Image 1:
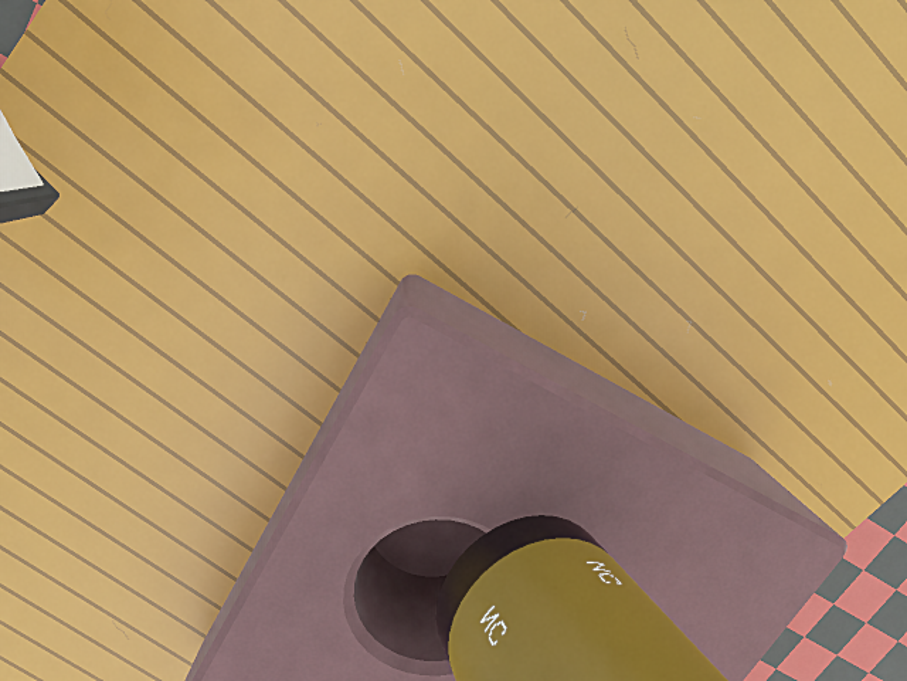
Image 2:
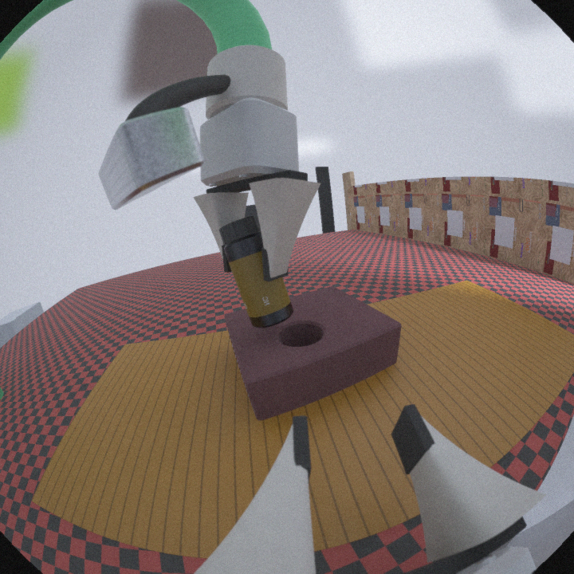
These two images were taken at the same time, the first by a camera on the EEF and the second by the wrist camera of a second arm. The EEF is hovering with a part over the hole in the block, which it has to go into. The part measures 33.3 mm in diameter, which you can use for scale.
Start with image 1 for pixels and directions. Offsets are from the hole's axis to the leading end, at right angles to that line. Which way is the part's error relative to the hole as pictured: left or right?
Right
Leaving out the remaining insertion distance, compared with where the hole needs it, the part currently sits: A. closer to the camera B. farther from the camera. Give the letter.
A
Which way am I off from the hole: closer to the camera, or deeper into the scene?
Closer to the camera.
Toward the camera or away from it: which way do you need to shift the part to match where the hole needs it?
Away
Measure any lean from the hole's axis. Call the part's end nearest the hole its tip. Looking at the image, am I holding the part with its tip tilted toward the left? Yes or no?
Yes
